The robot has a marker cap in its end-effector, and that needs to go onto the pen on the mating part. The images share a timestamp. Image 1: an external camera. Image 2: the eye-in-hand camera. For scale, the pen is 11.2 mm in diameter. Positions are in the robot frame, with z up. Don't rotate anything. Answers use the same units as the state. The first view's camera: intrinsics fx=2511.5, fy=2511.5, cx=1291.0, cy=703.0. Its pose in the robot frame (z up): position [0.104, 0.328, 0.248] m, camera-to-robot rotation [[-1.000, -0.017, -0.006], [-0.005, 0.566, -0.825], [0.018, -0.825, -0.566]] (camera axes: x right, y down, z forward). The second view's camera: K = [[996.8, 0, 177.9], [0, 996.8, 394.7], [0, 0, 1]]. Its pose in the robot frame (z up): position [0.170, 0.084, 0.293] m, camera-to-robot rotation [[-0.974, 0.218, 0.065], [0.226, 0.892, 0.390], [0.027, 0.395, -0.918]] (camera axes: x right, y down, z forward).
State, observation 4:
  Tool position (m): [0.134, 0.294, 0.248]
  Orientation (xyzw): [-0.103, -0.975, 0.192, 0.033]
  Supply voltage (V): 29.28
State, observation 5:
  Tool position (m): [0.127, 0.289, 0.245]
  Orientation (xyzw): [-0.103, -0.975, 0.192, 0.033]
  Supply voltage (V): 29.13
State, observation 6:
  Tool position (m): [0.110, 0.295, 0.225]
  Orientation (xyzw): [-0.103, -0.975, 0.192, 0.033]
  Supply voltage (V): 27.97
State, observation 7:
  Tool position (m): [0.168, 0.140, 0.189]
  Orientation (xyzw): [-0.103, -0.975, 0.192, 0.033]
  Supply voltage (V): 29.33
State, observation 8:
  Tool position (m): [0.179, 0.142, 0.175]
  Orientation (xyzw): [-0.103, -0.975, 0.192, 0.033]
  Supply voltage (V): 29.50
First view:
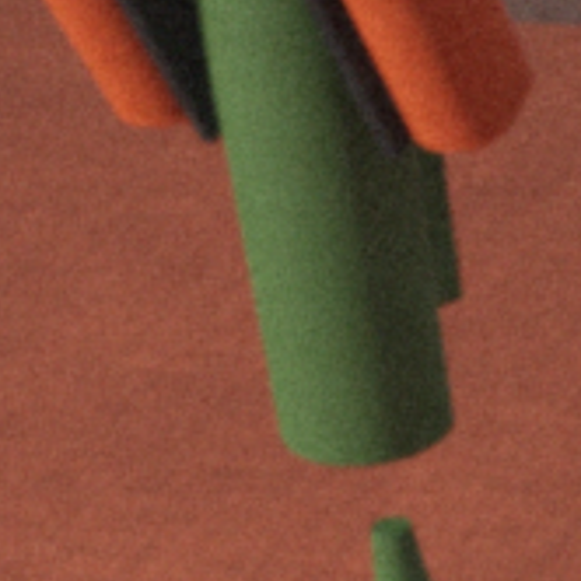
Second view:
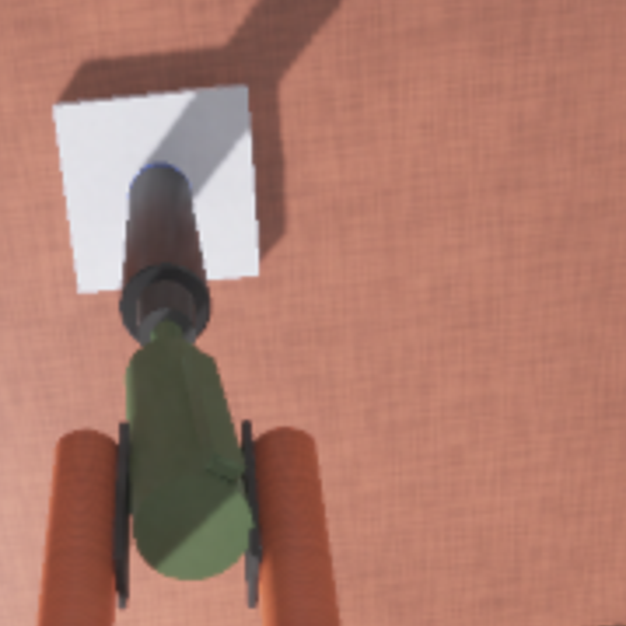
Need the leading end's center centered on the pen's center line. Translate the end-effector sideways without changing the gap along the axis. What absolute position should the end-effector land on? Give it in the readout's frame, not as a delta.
[0.179, 0.142, 0.175]

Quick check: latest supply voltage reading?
29.50 V

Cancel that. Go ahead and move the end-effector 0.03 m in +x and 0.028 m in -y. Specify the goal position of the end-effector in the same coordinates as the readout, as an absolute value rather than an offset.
[0.209, 0.114, 0.175]
